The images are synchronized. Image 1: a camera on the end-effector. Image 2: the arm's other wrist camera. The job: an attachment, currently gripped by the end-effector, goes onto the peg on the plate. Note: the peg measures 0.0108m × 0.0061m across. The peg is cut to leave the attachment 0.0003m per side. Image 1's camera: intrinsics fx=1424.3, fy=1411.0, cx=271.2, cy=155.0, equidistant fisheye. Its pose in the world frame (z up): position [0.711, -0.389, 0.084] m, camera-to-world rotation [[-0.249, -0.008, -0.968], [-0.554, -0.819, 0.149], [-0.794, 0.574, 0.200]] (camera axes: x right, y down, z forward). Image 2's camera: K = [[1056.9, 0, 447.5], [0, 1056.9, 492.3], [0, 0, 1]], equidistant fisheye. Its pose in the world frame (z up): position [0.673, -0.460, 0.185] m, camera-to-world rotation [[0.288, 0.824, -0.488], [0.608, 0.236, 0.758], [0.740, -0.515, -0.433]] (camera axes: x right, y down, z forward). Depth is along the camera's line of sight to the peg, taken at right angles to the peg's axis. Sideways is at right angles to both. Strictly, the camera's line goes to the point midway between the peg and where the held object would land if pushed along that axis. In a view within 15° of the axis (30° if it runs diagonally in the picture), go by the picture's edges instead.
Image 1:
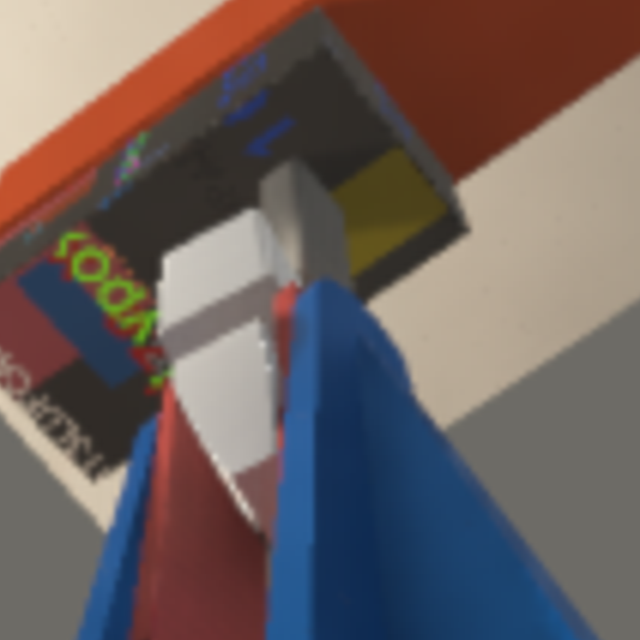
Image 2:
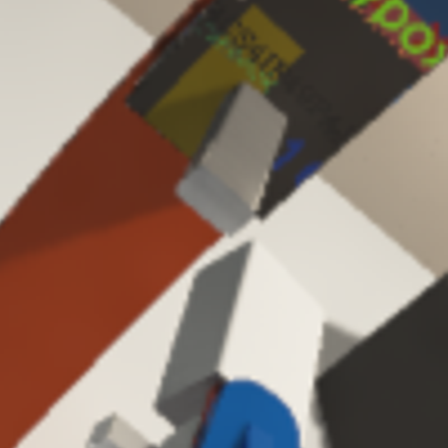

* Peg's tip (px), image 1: x=311, y=319
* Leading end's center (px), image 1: x=246, y=297
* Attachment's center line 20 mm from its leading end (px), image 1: x=256, y=363
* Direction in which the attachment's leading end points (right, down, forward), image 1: [-0.06, -0.18, 0.98]
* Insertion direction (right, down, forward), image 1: [0.00, -0.33, 0.94]
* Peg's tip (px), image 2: x=215, y=201
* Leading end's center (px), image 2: x=260, y=292
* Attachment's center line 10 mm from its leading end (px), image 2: x=248, y=343
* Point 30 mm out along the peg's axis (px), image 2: x=171, y=313
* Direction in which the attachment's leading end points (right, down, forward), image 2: [0.03, -0.77, 0.64]
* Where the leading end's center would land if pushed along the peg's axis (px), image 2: x=272, y=249
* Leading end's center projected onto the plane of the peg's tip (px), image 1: x=248, y=248
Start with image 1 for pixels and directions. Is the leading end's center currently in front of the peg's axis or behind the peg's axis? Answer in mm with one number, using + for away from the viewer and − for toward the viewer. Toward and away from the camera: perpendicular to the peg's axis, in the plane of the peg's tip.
-8
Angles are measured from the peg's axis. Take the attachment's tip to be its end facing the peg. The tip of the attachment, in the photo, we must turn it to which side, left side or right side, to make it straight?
right
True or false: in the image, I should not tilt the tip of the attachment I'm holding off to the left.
True
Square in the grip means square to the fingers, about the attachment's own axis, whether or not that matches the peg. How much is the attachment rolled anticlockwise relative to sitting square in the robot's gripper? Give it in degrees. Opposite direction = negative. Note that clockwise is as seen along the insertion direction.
-15.2
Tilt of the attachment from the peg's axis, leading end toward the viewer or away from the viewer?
Away
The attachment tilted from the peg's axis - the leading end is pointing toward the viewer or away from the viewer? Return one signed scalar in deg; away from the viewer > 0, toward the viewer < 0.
+9.0
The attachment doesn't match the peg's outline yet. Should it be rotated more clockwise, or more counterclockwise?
It should be rotated more counterclockwise.
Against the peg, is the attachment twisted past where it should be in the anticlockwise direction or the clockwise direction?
clockwise
